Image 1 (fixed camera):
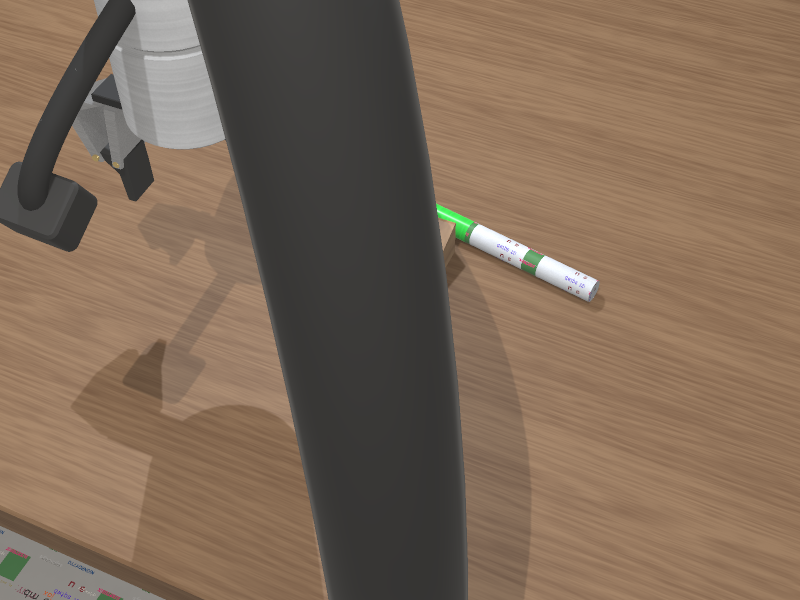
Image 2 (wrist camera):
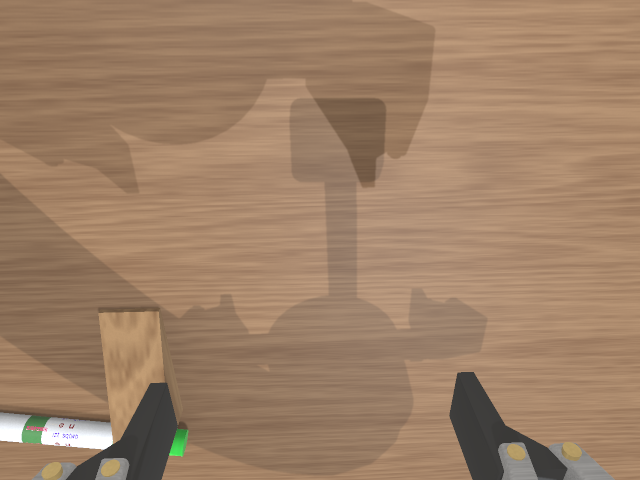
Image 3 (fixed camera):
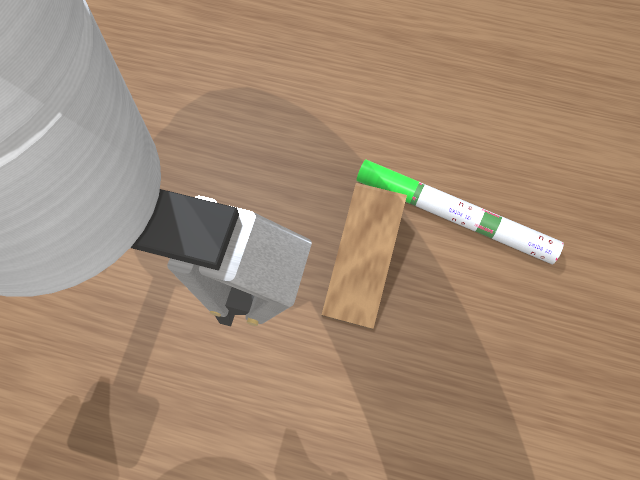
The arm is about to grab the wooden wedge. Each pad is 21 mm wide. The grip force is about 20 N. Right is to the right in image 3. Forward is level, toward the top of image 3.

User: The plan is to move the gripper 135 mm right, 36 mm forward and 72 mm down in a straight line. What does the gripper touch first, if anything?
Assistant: Nothing
